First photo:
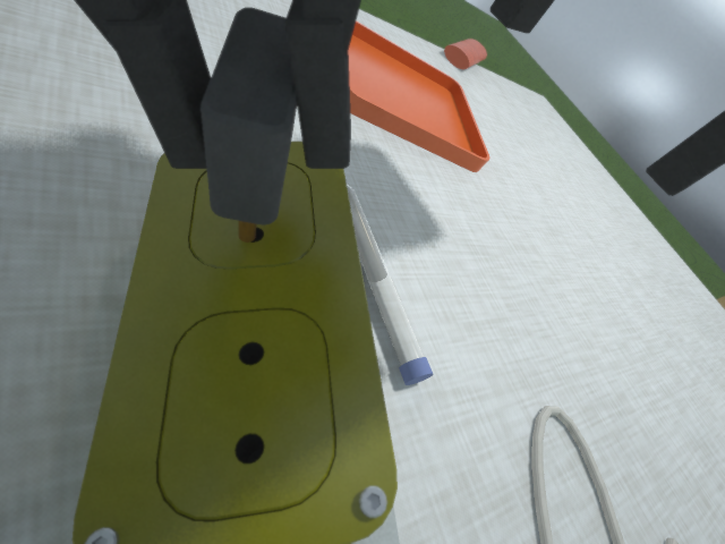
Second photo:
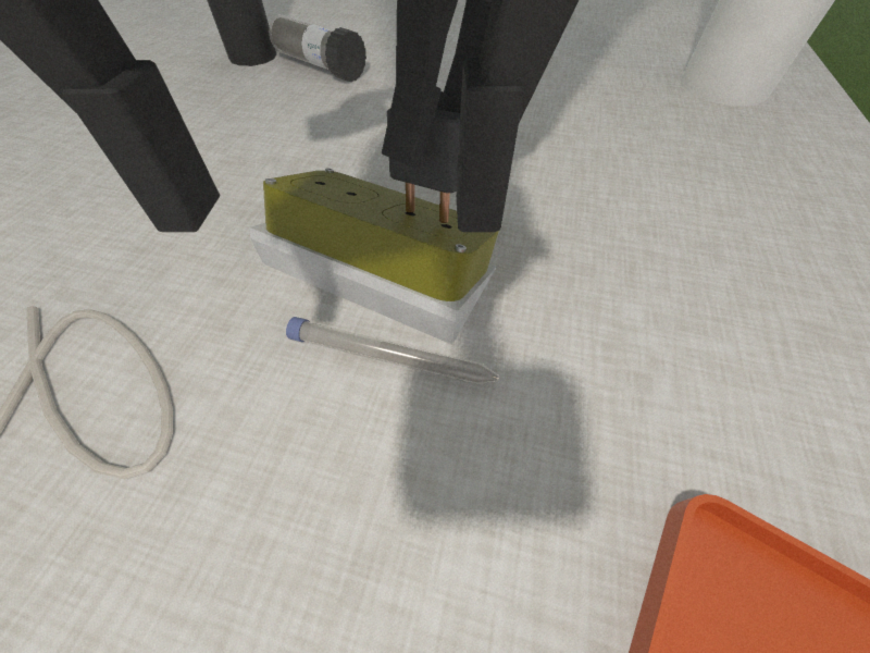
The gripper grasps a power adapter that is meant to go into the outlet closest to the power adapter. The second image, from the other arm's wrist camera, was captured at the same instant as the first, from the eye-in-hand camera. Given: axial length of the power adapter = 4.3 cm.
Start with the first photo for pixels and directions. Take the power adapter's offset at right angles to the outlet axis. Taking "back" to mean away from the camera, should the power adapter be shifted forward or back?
back
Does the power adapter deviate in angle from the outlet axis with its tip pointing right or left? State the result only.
Left
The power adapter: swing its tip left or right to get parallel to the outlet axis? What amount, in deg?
8 degrees right
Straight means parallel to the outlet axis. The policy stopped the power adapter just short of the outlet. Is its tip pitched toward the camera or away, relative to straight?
Its tip is pitched away from the camera.
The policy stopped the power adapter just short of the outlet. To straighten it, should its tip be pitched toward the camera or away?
Its tip should be pitched toward the camera.
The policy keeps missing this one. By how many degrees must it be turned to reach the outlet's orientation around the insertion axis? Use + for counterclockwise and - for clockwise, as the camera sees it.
9°
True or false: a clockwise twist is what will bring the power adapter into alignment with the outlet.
False
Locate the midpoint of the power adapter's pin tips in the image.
(253, 208)
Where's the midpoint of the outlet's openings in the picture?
(254, 208)
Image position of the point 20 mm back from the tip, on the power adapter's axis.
(256, 153)
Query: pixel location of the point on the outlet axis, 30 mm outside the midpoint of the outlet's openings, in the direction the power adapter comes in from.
(236, 108)
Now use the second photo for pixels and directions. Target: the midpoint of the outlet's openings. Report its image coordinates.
(428, 219)
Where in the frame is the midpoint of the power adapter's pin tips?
(426, 216)
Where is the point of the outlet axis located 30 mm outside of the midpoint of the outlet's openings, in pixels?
(441, 150)
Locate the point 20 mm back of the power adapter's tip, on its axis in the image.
(427, 172)
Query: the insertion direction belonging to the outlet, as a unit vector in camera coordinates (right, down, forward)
[-0.18, 0.81, 0.56]
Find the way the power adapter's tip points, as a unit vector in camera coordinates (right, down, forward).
[-0.02, 0.76, 0.65]
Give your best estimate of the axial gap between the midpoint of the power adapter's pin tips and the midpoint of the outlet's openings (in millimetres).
1.3
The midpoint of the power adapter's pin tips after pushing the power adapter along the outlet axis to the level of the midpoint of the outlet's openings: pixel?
(426, 219)
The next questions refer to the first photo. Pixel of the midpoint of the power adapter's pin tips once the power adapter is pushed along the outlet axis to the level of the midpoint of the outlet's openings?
(253, 211)
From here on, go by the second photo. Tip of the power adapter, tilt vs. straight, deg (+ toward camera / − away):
-6°
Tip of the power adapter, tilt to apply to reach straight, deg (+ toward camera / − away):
6°
